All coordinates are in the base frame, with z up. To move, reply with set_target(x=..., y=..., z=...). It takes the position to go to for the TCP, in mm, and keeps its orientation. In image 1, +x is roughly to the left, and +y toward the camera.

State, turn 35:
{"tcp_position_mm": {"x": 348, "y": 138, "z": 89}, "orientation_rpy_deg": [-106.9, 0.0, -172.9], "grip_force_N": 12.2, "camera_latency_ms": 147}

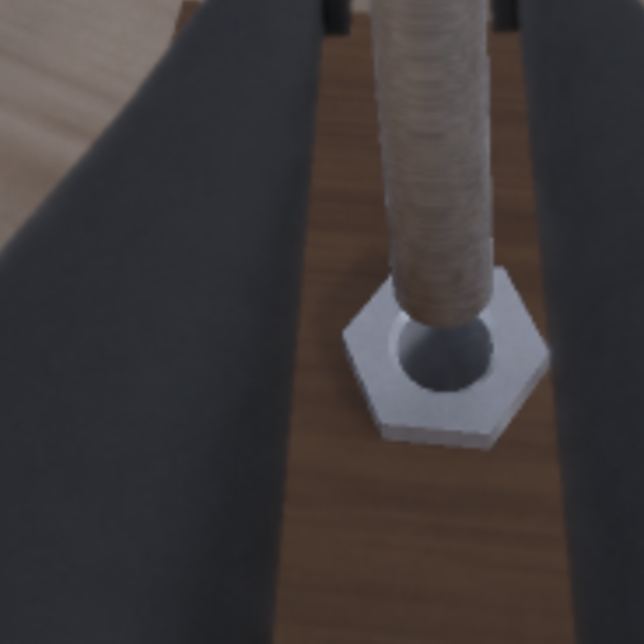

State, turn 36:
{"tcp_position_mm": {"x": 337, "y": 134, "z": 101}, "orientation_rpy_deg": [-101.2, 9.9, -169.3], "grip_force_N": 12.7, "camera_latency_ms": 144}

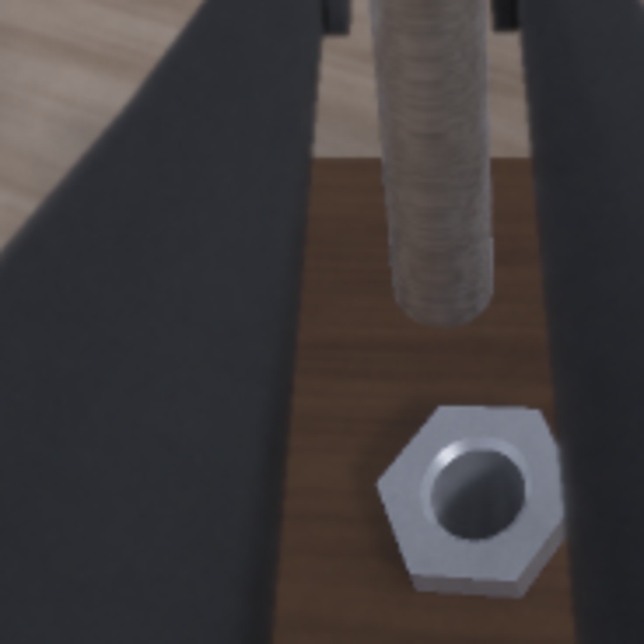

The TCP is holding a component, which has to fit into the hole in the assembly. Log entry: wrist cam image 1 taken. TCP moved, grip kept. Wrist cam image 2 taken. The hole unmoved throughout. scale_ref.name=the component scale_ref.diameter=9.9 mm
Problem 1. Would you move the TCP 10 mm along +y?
set_target(x=337, y=144, z=101)

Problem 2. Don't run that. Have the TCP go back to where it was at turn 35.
set_target(x=348, y=138, z=89)
